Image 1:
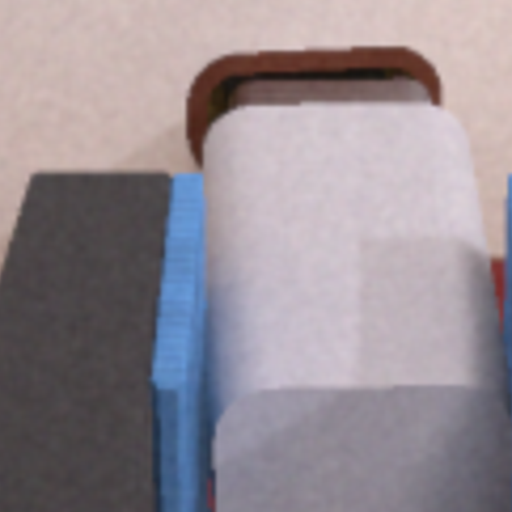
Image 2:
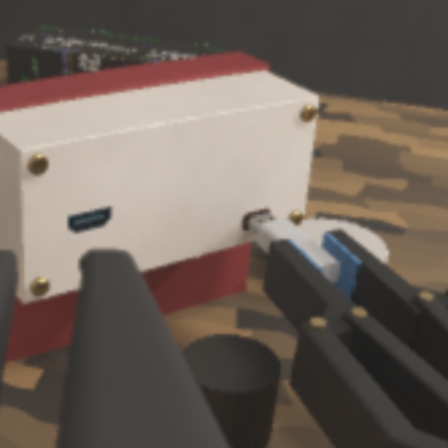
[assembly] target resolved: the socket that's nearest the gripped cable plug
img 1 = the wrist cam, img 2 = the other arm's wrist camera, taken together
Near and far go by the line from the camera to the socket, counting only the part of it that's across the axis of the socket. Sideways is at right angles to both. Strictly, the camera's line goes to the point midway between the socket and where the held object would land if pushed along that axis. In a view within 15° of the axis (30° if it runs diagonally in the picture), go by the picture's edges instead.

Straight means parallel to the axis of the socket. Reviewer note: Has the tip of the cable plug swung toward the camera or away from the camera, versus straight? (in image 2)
The tip has swung 2° away from the camera.
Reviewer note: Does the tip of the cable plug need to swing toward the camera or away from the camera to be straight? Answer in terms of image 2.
The tip needs to swing 2° toward the camera.
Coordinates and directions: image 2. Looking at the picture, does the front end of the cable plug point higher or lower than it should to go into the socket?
higher
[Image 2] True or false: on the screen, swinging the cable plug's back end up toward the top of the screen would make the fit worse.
False
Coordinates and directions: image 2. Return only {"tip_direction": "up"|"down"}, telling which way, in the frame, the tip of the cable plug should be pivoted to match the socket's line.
{"tip_direction": "down"}
